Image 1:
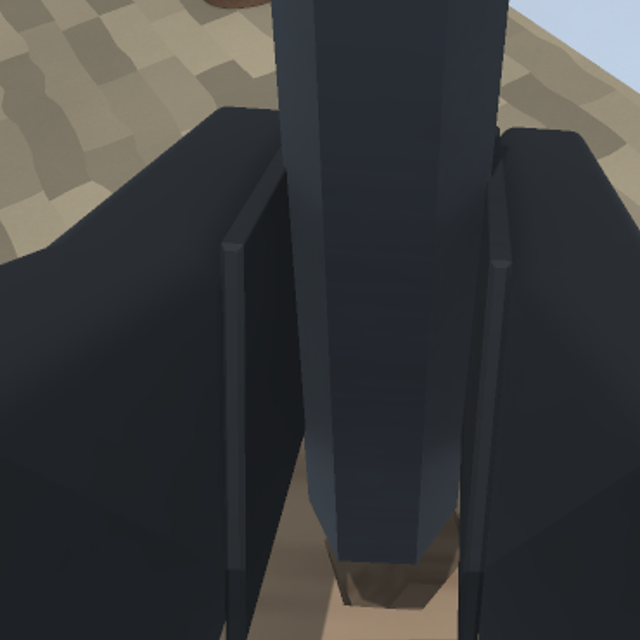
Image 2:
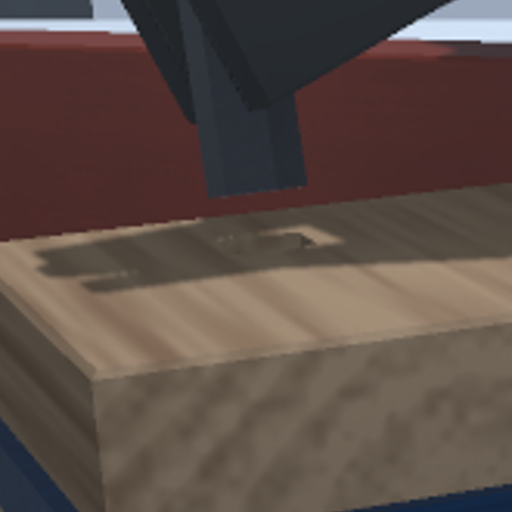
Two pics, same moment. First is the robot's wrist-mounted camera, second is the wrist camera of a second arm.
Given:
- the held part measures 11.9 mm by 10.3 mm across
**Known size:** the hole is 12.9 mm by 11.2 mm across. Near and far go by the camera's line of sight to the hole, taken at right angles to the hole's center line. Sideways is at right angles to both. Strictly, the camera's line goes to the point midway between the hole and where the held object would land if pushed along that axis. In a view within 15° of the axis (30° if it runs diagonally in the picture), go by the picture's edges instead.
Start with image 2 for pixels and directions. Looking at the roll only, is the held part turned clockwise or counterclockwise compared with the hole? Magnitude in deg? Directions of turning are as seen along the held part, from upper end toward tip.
counterclockwise, 8°
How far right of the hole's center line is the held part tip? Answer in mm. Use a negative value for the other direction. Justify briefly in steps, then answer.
Tip at (258, 192), hole at (263, 243)
Gap along the axis ≈ 6.1 mm
Pushed straight in, it lands at (262, 243)
Its miss has a component of 0.7 px left
Scale that way ≈ 8.49 px/mm
Offset = 0.7 / 8.49 = 0.1 mm
=> -0.1
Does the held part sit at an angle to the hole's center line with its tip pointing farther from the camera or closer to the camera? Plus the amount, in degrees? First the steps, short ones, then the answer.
If it were straight, the held part would be seen about 79° from end-on
It's seen about 91° from end-on
Its upper end leans 91 - 79 = 12° farther from the camera, so its tip points closer to the camera
=> closer, 12°
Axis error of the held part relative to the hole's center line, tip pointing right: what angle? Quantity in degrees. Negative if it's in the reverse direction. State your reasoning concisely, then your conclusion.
Tip at (258, 192)
10 mm back along its center line: (245, 106)
If it were straight, that would be at (250, 106)
The difference has a component of 5.3 px left
At about 8.63 px/mm, that's 5.3 / 8.63 = 0.6 mm
Its upper end leans asin(0.6 / 10) = 3° that way, so its tip points right
=> +3
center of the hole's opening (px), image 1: (397, 545)
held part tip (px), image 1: (383, 503)
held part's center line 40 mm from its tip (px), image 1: (388, 100)
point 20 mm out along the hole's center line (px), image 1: (345, 395)
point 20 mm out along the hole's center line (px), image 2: (248, 73)
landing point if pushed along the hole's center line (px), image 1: (397, 544)
